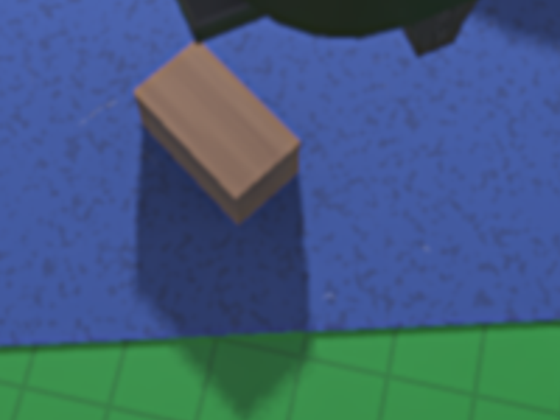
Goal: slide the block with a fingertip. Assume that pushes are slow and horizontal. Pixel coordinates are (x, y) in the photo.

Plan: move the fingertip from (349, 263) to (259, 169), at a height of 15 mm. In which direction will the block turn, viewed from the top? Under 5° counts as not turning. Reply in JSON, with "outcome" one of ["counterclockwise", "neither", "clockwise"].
{"outcome": "neither"}
